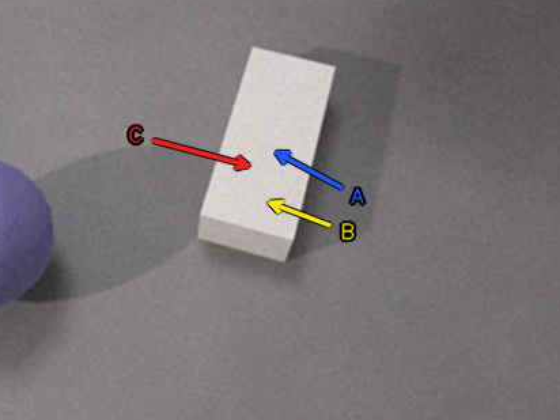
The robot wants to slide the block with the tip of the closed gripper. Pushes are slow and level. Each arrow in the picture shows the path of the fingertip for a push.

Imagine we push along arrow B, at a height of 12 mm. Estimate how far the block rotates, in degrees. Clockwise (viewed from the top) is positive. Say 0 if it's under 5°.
18
